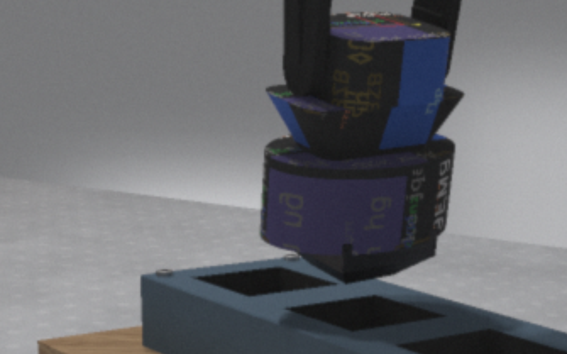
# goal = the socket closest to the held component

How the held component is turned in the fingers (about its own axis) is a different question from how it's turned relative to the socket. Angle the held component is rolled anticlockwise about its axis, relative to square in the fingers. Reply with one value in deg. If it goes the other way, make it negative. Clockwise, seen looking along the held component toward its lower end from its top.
1
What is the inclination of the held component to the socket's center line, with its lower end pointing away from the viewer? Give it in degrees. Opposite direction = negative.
9
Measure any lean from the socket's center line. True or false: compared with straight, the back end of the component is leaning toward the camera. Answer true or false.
true
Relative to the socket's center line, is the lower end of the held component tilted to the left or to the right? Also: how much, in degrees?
left, 4 deg
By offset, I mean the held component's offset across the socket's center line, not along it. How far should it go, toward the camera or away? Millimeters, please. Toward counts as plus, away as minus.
+3.2 mm
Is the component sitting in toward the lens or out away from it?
out
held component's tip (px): (351, 269)
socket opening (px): (364, 312)
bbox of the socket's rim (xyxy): [282, 294, 447, 331]
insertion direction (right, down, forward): [-0.02, 0.95, 0.32]
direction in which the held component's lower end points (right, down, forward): [-0.10, 0.88, 0.46]
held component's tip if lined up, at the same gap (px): (365, 272)
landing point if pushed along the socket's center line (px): (351, 309)
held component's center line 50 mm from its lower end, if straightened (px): (354, 83)
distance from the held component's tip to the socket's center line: 4.9 mm
